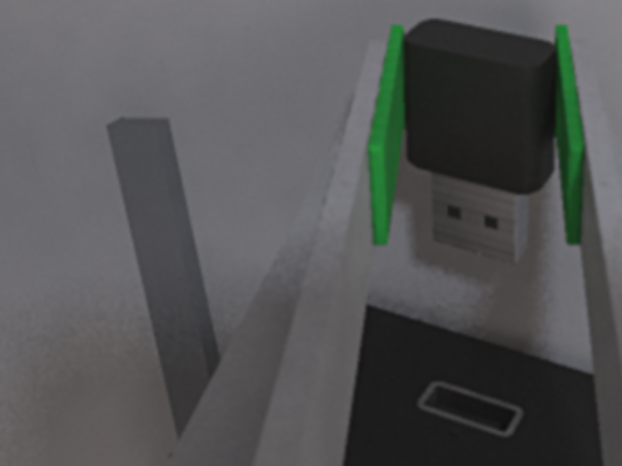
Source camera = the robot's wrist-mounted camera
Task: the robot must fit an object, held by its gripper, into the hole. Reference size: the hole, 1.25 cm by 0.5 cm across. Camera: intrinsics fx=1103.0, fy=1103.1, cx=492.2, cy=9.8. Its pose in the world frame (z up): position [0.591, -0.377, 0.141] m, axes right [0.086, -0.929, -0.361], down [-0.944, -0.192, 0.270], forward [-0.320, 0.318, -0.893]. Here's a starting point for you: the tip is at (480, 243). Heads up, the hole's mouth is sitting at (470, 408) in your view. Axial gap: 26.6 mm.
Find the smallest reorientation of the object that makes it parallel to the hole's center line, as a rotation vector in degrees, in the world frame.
[0, 8, -2]

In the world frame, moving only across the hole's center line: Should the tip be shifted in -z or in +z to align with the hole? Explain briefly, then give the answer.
Move right ≈ 0.8 mm, along [0.00, -0.95, -0.32]
Move away from the camera ≈ 0.6 mm, along [0.00, 0.32, -0.95]
z: 0.8 × -0.32 + 0.6 × -0.95 = -0.8 mm
So: -z

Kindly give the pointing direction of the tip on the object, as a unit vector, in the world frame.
[-0.99, -0.04, -0.13]

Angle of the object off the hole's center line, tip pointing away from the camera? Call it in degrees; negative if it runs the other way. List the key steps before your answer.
Tip at (480, 243)
20 mm back along its center line: (479, 112)
If it were straight, that would be at (493, 104)
The difference has a component of 7.2 px toward the camera
At about 3.23 px/mm, that's 7.2 / 3.23 = 2.2 mm
Its back end leans asin(2.2 / 20) = 6° that way, so its tip points away from the camera
So: 6

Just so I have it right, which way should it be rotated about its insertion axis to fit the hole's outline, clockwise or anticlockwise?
Anticlockwise

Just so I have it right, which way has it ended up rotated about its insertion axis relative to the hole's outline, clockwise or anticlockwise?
Clockwise

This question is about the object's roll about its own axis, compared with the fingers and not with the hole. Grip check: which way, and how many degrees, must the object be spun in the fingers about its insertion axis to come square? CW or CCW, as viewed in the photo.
CCW 25°

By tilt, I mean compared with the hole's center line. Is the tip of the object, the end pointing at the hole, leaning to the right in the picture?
Yes

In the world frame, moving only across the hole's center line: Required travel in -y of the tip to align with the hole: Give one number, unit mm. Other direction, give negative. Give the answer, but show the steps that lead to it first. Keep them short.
Move right ≈ 0.8 mm, along [0.00, -0.95, -0.32]
Move away from the camera ≈ 0.6 mm, along [0.00, 0.32, -0.95]
y: 0.8 × -0.95 + 0.6 × 0.32 = -0.6 mm
So: 0.6

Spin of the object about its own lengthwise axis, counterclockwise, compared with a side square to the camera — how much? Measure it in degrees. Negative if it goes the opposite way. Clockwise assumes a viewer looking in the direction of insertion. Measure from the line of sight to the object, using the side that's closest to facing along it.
-26

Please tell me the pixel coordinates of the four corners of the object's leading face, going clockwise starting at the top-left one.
(447, 223), (528, 246), (514, 265), (431, 241)

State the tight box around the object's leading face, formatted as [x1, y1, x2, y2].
[431, 223, 528, 265]

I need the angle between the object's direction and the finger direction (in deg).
90 deg

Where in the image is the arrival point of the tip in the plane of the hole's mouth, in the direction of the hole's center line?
(464, 410)

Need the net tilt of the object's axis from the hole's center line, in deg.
8 deg
